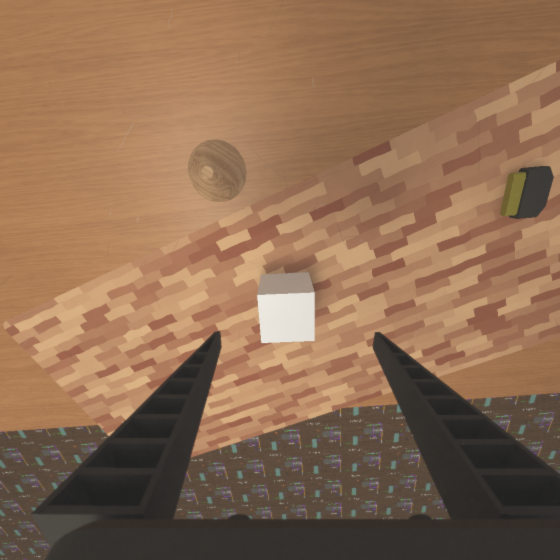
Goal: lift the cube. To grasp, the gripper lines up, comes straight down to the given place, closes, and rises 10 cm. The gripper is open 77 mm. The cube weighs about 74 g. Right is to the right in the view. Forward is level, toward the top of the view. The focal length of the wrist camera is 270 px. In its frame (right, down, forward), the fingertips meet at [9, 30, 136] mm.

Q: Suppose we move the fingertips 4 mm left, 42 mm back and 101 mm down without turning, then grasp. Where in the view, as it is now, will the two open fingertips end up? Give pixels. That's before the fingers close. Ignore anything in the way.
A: [242, 313] and [326, 313]

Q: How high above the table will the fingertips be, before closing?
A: 13 mm

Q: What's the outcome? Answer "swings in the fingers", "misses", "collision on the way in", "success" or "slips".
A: success

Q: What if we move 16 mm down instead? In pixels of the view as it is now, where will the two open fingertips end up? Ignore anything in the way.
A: [226, 322] and [364, 323]

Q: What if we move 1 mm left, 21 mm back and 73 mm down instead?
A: [240, 307] and [338, 308]

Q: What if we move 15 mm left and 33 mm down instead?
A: [207, 308] and [331, 308]

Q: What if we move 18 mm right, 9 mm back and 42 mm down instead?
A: [261, 313] and [377, 314]

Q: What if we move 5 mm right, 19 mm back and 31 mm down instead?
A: [240, 336] and [361, 336]

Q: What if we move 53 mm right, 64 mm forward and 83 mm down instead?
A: [312, 192] and [422, 193]

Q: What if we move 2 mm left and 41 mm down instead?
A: [230, 302] and [349, 303]
